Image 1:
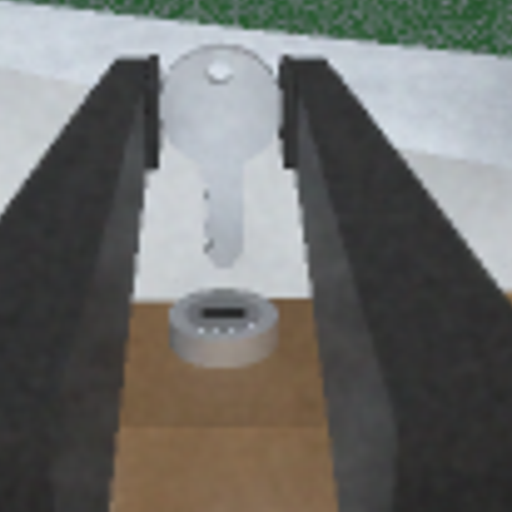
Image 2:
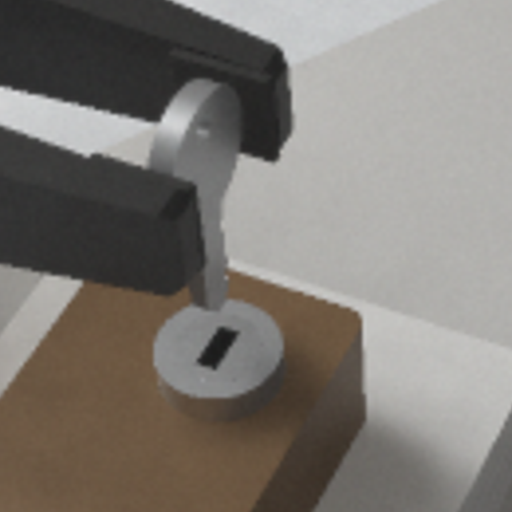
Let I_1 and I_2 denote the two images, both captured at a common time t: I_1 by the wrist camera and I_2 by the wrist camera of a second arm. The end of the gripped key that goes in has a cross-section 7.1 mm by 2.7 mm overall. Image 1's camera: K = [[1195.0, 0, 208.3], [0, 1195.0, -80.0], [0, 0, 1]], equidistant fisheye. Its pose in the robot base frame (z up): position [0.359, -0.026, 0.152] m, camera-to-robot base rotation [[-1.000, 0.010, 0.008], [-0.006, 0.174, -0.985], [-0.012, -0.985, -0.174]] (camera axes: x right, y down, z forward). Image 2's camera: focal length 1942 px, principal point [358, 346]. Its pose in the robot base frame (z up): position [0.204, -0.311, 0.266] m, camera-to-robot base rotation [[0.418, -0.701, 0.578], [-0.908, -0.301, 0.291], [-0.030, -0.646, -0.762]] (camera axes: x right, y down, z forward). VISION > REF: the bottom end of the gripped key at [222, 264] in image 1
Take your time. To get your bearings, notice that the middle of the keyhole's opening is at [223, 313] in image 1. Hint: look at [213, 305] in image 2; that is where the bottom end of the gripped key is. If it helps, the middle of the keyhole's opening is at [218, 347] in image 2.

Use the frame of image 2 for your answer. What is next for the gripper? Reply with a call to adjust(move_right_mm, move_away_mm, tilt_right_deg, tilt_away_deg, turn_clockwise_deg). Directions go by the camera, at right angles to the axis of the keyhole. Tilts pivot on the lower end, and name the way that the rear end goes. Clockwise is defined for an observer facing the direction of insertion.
adjust(-0.2, 0.1, 0, 0, 0)
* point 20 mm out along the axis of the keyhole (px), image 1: [222, 209]
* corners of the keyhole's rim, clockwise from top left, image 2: [220, 325], [240, 332], [215, 370], [195, 363]
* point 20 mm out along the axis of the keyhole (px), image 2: [205, 254]
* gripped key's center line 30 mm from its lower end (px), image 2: [194, 151]
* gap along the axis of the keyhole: 9.5 mm
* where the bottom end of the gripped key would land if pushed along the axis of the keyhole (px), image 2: [219, 348]
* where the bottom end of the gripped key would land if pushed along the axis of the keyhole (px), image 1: [223, 313]
